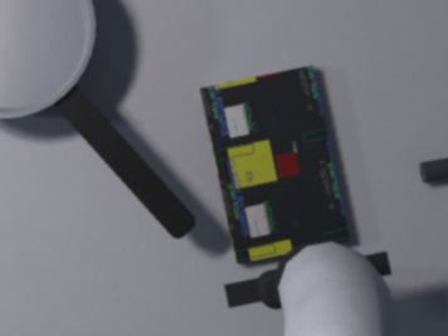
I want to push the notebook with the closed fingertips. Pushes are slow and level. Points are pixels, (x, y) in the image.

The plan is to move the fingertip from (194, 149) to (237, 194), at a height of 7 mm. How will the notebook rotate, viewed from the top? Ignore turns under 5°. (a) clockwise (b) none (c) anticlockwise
c
